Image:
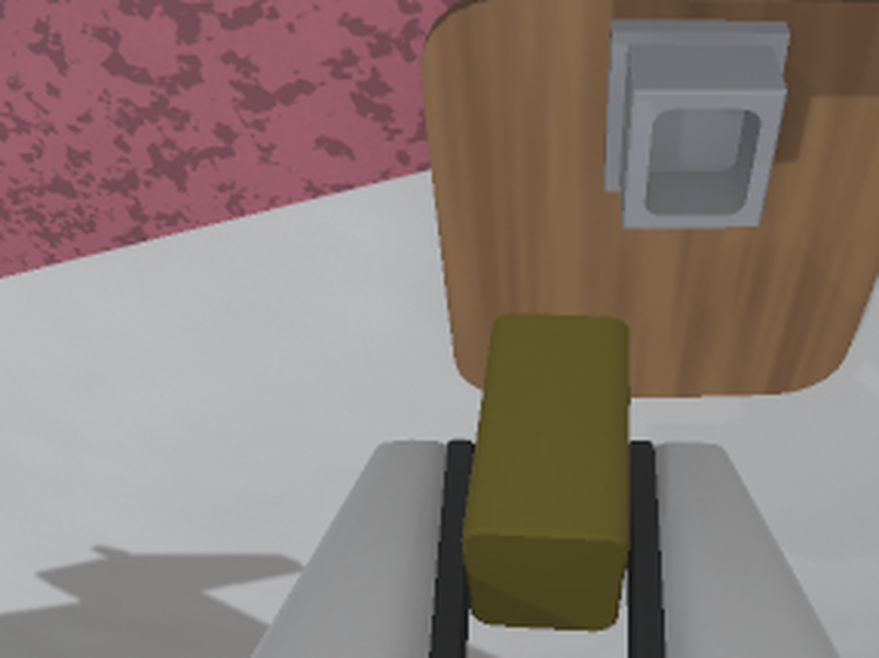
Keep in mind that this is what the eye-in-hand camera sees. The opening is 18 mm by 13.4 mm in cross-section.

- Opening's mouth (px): [701, 165]
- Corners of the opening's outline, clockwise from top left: [653, 109], [763, 109], [743, 215], [643, 216]
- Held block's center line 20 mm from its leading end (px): [546, 556]
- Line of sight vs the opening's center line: 43 degrees
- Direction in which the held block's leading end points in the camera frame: [0.09, -0.59, 0.80]
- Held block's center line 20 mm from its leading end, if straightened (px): [560, 566]
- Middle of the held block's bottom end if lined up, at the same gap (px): [738, 395]
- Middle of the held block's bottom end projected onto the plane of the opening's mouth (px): [558, 139]

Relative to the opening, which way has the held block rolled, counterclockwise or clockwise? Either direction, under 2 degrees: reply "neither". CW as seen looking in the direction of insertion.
neither

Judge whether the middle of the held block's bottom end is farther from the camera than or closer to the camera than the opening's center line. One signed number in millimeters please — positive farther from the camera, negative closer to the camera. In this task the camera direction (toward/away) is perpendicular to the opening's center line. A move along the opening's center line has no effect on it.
-6.5

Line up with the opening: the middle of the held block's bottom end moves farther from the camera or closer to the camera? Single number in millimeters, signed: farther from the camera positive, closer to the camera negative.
6.5

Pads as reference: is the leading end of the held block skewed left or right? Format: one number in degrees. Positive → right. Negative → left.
3

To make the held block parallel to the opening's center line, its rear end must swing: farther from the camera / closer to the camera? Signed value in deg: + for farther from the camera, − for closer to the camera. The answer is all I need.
6

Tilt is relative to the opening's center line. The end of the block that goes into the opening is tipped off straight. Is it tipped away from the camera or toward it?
away

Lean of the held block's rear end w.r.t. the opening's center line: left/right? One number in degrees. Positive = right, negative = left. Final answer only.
-2
